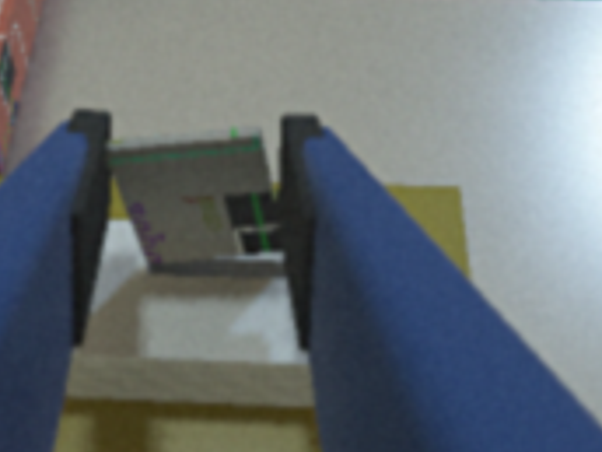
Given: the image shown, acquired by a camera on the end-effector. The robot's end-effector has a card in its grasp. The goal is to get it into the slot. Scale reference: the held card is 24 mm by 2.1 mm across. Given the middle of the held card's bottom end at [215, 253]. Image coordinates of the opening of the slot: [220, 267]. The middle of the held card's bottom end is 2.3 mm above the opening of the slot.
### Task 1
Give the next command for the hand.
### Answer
Swing the card's top 5° right, pivoting on its bottom. Roll it 4° clockwise, as seen from its top. Move the card 0.6 mm right and 1.5 mm towards the camera. Then guide it straight in.
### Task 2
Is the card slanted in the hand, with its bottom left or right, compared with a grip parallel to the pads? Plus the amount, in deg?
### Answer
Right, 11°
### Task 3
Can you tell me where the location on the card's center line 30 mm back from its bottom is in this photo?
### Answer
[183, 145]
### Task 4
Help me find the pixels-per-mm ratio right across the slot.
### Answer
5.8
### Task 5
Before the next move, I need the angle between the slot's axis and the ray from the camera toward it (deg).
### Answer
31°
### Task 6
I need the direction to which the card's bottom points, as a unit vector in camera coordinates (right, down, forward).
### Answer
[0.17, 0.70, 0.69]
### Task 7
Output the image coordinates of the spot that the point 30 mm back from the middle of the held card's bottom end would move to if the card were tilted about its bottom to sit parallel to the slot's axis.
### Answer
[202, 147]
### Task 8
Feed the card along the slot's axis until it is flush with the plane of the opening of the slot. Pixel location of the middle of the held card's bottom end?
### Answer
[216, 260]
